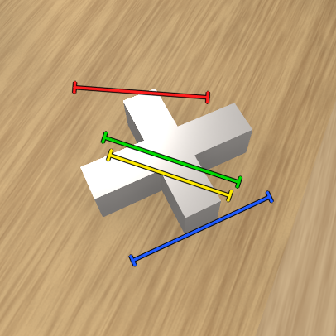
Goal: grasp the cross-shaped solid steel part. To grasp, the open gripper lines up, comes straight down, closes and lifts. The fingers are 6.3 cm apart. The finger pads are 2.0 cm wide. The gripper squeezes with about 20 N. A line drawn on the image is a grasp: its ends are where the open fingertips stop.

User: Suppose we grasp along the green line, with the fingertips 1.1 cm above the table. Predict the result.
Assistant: It's held firmly, and lifts cleanly.
